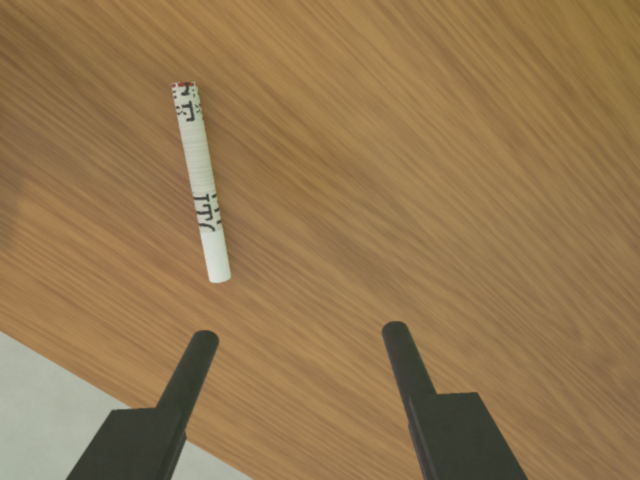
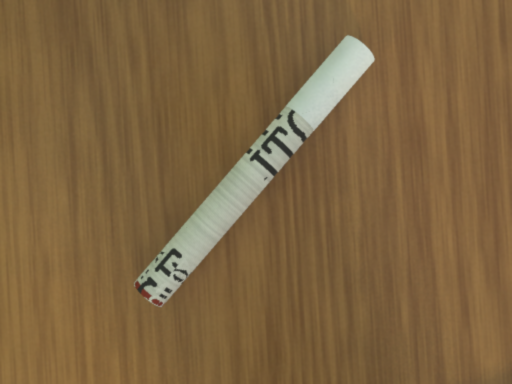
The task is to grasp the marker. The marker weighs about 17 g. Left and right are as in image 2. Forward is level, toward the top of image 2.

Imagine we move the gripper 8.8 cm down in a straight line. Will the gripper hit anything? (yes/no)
no
